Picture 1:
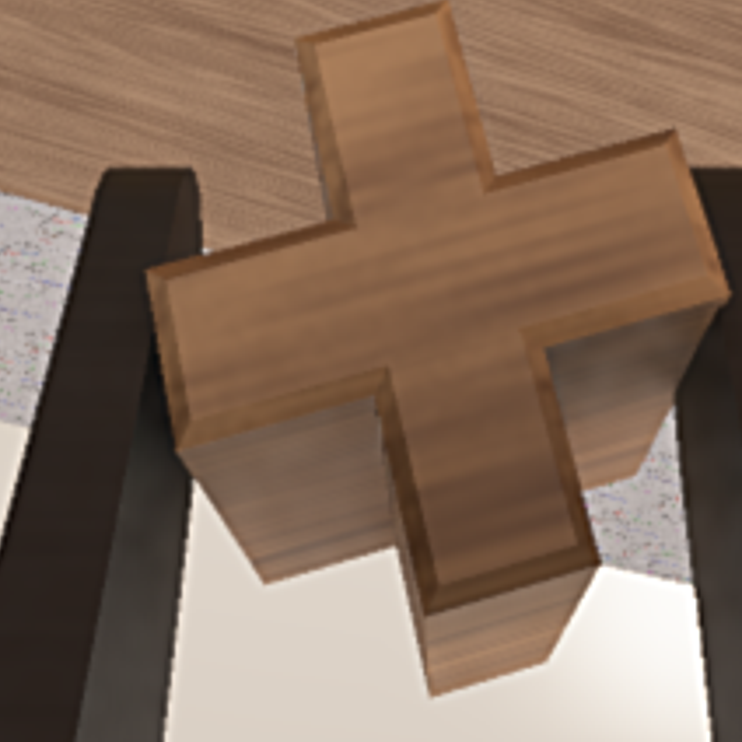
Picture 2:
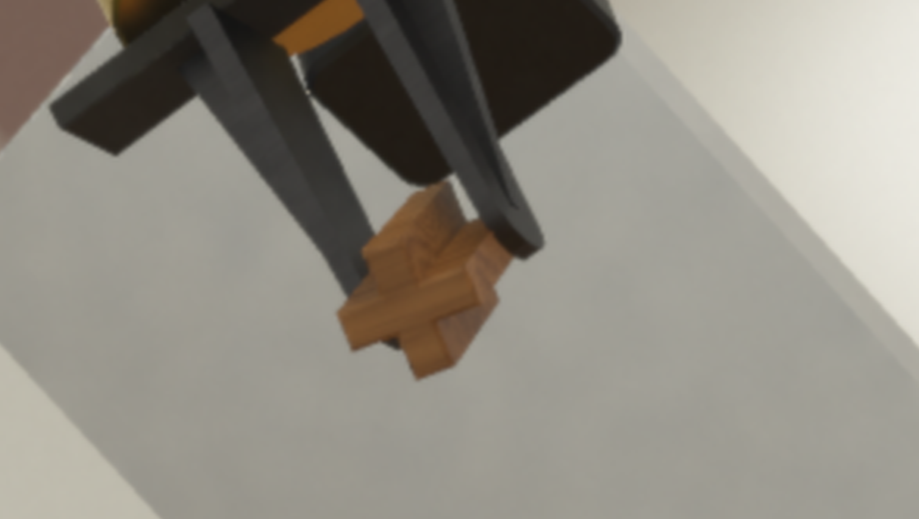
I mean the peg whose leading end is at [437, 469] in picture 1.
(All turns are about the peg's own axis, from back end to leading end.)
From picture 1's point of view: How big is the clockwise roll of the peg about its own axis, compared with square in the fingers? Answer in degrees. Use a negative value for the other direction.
-15
